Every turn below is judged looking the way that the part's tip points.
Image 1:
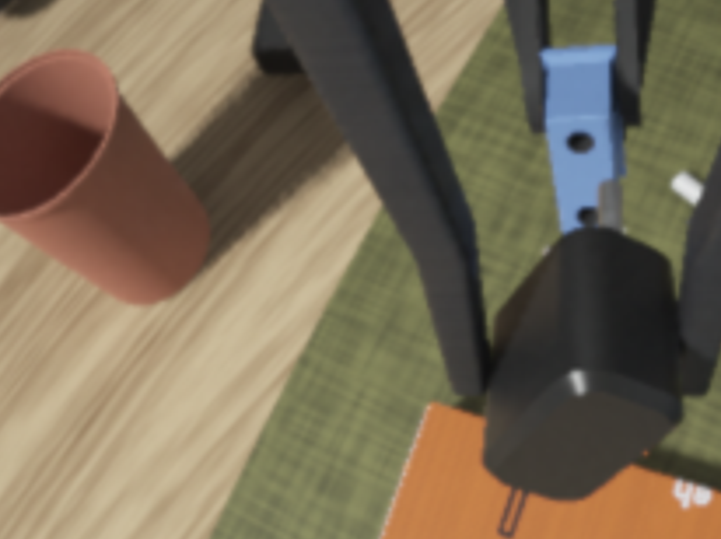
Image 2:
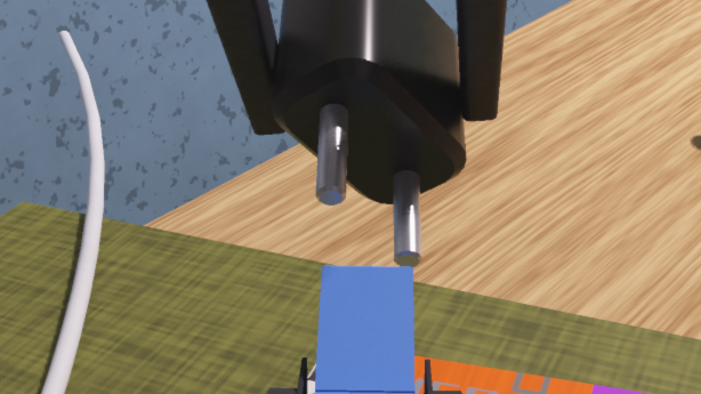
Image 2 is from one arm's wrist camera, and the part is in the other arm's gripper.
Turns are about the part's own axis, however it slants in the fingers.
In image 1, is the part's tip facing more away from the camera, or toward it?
away
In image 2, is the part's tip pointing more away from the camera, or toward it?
toward
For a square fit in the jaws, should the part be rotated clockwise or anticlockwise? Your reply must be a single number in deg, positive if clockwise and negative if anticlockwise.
-31
